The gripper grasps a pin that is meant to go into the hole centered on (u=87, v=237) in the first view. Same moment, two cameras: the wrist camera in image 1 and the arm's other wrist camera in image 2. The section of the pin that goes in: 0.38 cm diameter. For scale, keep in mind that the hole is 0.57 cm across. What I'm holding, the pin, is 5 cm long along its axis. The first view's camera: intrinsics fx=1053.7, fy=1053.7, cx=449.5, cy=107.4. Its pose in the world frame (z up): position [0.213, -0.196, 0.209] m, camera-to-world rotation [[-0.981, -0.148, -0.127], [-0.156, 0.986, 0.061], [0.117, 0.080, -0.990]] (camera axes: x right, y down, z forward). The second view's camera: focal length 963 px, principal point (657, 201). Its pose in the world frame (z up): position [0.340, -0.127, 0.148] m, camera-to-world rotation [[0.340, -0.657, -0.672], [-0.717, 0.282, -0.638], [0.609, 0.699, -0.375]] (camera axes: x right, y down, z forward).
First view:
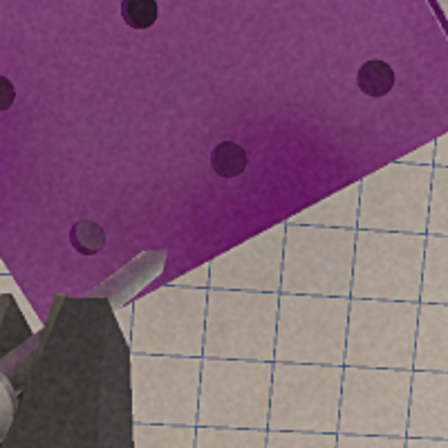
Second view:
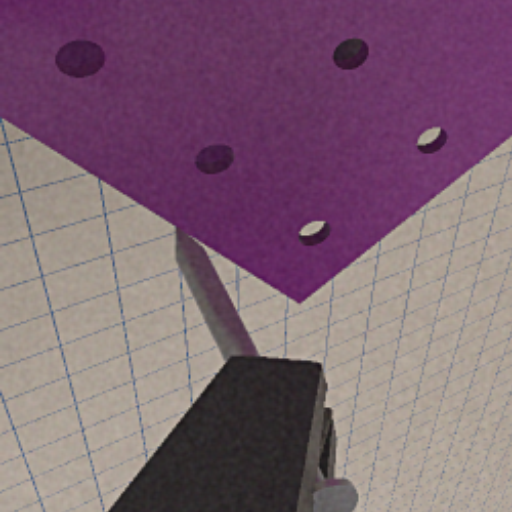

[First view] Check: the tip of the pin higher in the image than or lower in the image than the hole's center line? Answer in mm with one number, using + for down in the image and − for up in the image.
-3
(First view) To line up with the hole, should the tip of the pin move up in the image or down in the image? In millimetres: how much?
down, 3 mm
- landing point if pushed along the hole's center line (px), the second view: (142, 153)
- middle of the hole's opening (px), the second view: (80, 59)
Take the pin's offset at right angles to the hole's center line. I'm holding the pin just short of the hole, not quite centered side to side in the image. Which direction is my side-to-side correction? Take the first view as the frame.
Leftward.
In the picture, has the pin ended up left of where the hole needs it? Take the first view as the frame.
No
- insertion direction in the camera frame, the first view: [0.05, -0.17, 0.98]
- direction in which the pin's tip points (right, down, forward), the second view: [-0.58, -0.58, 0.56]
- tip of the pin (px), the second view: (177, 229)
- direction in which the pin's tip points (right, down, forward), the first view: [0.09, -0.15, 0.98]
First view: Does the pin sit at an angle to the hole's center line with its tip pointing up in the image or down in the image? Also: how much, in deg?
down, 1 degree
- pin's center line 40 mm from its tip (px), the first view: (21, 367)
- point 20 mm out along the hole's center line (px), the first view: (30, 280)
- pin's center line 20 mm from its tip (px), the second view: (226, 327)
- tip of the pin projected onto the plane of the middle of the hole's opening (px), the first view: (199, 217)
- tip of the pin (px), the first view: (165, 251)
